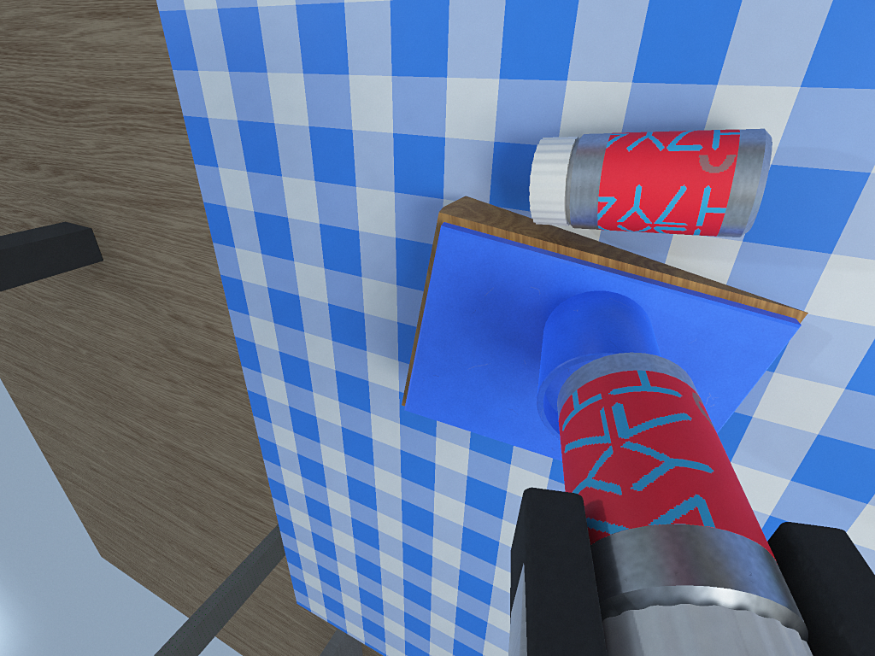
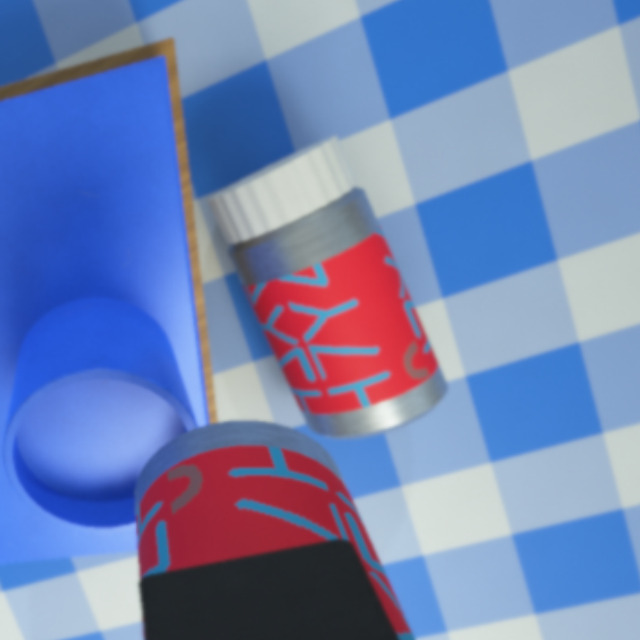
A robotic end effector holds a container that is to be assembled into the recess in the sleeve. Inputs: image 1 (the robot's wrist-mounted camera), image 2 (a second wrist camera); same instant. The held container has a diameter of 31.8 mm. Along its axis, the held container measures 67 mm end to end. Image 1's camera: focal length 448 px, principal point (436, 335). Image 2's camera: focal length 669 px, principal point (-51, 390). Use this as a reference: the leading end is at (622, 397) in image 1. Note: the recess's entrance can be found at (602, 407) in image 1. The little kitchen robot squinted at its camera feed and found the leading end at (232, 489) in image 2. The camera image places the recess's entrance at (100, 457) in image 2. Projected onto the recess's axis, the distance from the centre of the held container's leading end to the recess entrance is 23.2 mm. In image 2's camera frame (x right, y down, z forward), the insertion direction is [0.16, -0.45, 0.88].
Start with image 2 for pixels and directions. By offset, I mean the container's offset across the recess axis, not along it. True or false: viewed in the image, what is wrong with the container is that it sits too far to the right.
True

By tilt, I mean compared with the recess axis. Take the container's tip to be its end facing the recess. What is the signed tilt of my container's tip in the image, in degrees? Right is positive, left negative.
3.1°

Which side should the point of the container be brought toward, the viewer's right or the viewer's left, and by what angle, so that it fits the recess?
The viewer's left, 3.1°

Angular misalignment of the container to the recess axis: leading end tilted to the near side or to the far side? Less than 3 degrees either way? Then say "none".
near side

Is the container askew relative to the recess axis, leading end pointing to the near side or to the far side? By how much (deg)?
near side, 6.3 degrees

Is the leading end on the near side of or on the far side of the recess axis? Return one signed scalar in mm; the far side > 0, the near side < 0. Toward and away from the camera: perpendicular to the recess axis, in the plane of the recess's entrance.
-4.3

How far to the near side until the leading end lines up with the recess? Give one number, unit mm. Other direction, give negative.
-4.3
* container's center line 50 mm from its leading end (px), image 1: (679, 614)
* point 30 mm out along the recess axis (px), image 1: (608, 481)
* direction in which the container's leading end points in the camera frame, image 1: [0.15, -0.58, 0.80]
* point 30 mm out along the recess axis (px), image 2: (106, 552)
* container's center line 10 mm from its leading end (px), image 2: (242, 532)
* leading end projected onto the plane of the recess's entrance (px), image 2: (208, 421)
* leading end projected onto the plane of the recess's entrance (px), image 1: (614, 348)
